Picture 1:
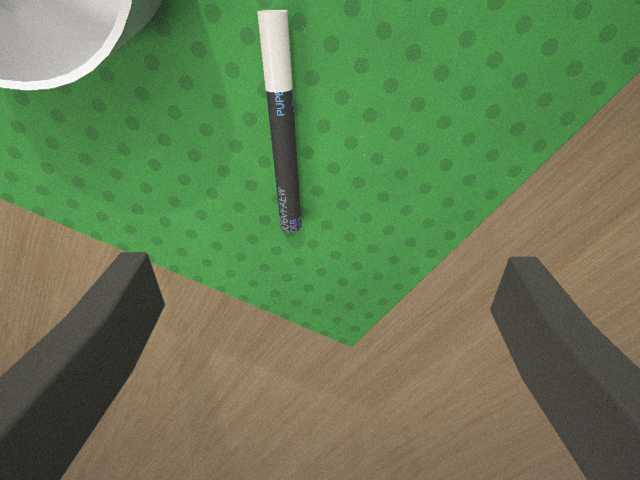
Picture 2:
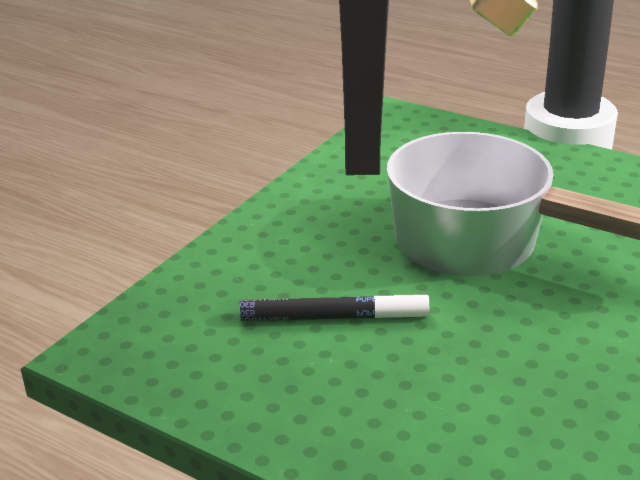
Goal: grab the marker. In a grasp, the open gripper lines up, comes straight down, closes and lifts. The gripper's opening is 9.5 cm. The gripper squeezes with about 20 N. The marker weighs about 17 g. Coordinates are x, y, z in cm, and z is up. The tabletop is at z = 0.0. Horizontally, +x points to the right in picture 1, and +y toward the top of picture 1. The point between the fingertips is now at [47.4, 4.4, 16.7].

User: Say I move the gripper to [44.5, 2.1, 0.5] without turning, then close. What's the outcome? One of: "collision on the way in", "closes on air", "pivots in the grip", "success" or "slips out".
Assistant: success

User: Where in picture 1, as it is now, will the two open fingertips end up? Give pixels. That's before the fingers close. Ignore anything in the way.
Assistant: [212, 140] and [356, 141]

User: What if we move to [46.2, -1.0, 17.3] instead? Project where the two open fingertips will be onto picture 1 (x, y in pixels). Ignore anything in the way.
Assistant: [156, 404] and [427, 409]

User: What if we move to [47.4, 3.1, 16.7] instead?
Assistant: [167, 312] and [486, 317]

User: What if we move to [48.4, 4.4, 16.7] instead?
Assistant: [192, 281] and [535, 286]

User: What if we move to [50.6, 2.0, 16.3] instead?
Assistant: [280, 327] and [576, 331]

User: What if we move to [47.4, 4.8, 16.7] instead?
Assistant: [153, 268] and [503, 273]

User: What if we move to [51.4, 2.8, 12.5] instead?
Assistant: [309, 239] and [553, 241]

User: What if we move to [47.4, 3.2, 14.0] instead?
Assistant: [194, 254] and [462, 257]

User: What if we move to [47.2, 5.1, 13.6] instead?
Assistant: [182, 200] and [466, 203]
